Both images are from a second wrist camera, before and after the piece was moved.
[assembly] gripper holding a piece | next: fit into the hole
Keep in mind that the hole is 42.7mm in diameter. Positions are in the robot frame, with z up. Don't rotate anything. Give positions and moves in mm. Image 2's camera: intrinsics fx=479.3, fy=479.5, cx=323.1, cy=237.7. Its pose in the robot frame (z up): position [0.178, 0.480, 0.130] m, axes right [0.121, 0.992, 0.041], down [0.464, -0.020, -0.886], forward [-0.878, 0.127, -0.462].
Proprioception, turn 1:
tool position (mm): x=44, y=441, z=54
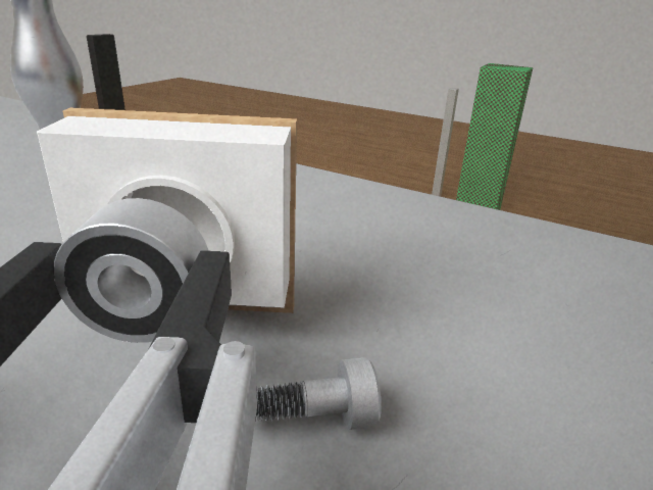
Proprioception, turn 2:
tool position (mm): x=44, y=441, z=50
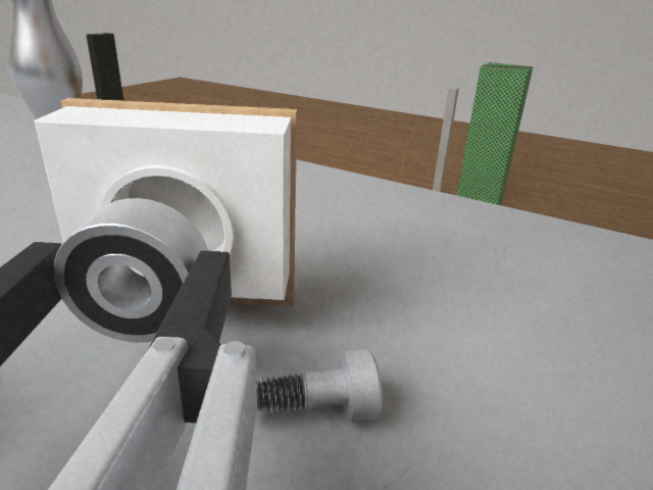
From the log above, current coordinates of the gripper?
x=44, y=441, z=50
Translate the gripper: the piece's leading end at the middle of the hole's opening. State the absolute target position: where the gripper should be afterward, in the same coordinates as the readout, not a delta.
x=25, y=444, z=50
